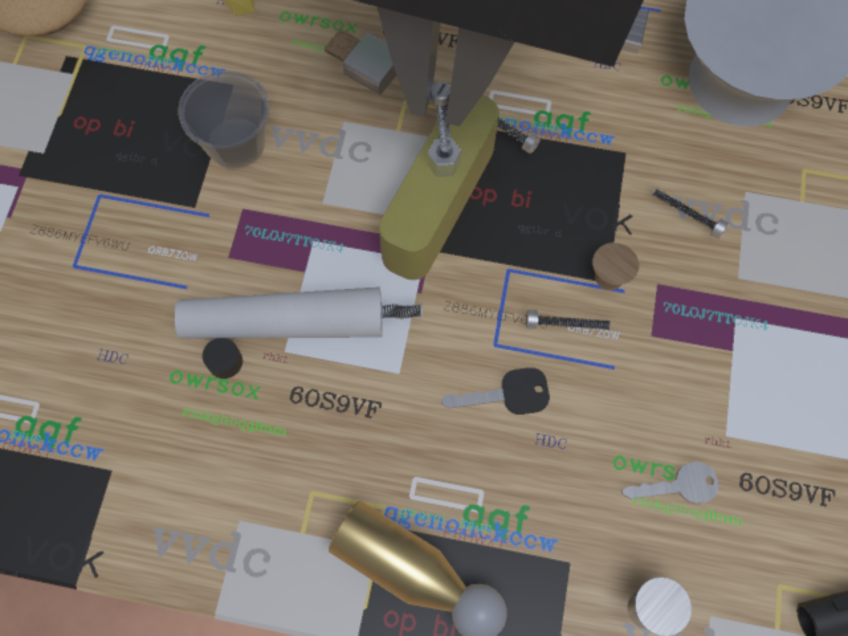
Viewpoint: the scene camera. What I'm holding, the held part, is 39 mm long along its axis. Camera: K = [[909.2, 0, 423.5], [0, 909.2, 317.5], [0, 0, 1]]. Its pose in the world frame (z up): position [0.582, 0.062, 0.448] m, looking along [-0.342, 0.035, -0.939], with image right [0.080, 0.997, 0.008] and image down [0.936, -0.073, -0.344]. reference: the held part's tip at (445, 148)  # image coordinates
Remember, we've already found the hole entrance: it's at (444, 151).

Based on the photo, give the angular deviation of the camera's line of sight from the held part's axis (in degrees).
38 degrees

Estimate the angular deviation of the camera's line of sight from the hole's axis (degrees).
31 degrees

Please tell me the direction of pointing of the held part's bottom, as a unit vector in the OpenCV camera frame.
[0.07, 0.46, 0.89]

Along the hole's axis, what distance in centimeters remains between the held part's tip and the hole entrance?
0.05 cm

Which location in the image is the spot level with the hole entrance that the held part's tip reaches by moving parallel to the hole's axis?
(445, 148)

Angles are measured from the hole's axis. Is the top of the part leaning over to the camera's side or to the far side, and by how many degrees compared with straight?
To the far side, 7 degrees.

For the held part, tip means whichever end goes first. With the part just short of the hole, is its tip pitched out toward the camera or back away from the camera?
Out toward the camera

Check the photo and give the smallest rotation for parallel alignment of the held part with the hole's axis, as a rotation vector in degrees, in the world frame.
[-4, 8, 0]

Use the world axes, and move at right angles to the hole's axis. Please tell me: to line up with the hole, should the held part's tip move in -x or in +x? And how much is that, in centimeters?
+x, 0.12 cm

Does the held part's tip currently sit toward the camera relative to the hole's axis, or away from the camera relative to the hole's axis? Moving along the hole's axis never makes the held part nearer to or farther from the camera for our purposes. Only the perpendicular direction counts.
Away

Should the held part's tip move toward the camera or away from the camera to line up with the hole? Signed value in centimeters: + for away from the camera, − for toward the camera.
-0.13

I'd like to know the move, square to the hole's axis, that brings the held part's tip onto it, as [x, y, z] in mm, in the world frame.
[1.2, -0.7, 0.0]

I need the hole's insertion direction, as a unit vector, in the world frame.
[0.00, 0.00, -1.00]

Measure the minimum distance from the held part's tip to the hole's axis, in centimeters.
0.14 cm
